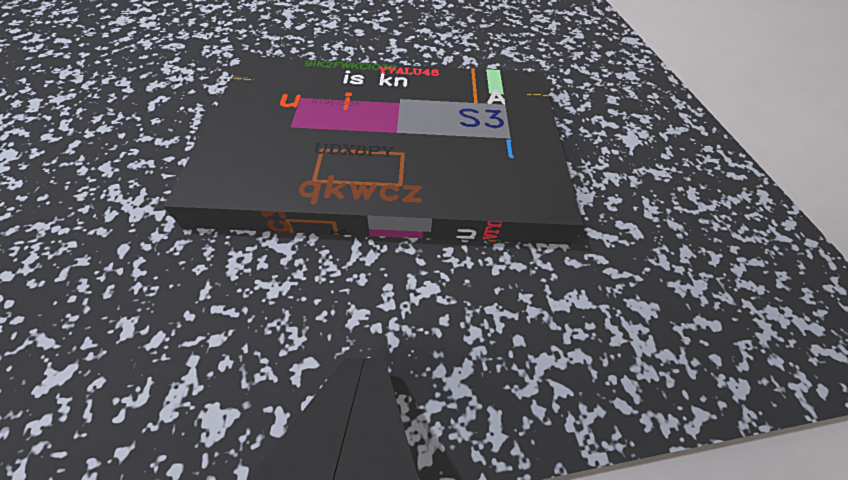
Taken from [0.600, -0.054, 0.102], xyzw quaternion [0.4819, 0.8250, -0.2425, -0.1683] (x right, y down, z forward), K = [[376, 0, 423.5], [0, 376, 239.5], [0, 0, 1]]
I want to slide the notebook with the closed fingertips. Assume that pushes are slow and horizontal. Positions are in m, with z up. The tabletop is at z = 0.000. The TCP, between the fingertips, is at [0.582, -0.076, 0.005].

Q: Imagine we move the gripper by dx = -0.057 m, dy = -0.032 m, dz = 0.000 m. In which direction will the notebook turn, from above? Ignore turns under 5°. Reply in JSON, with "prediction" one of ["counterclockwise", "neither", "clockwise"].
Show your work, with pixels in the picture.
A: The push goes from [365, 372] to [379, 181].
In the picture, it goes mostly up.
The center of mass is at [387, 139].
The push's line passes through the center of mass.
Pushing up, through the center of mass, slides it with almost no turn.
Answer: {"prediction": "neither"}

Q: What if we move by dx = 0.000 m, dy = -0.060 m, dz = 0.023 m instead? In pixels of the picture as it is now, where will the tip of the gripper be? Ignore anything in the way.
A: [146, 220]
